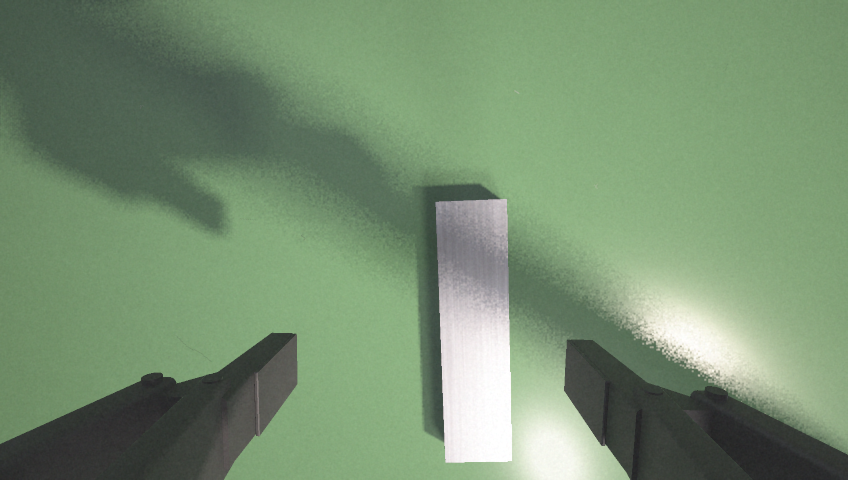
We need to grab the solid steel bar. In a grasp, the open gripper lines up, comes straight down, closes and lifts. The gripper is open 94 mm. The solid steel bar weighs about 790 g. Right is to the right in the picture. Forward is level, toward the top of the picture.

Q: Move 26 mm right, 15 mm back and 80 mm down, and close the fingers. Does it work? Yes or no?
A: Yes
